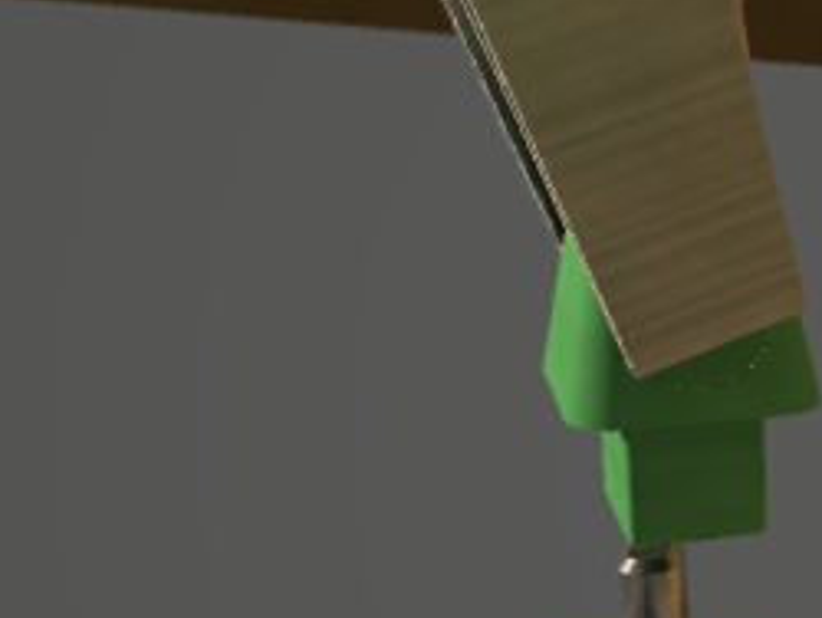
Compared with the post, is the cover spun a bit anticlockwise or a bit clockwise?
anticlockwise
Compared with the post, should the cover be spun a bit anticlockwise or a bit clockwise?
clockwise
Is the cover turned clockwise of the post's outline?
No.
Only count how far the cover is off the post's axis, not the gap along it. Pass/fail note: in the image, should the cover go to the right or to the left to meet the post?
To the left
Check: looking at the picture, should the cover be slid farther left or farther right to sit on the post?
Farther left
